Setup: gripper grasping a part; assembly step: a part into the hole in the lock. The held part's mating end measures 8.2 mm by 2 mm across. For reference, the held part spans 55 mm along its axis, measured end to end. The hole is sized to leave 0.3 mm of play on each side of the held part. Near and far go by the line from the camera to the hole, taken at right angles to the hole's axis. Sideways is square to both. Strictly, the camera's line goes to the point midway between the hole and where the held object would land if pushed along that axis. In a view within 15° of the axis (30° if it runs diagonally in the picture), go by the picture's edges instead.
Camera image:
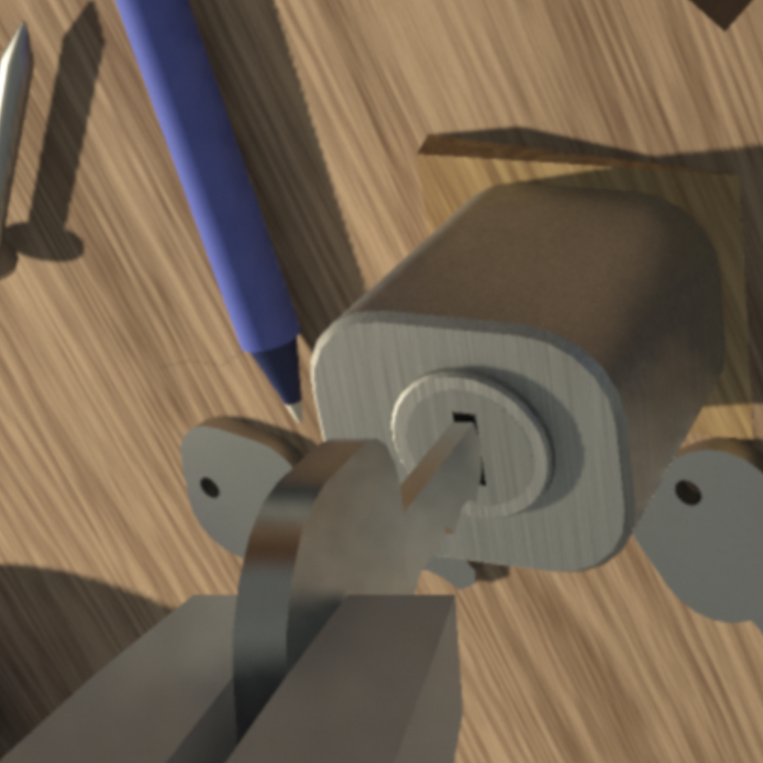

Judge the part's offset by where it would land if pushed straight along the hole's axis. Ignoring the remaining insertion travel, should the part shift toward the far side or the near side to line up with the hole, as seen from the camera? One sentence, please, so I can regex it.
It should shift toward the far side.

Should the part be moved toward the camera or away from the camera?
away from the camera

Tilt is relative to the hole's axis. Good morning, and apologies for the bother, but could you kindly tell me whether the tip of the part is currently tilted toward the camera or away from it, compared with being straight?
Away

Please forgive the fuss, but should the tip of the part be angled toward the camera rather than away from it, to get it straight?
Yes
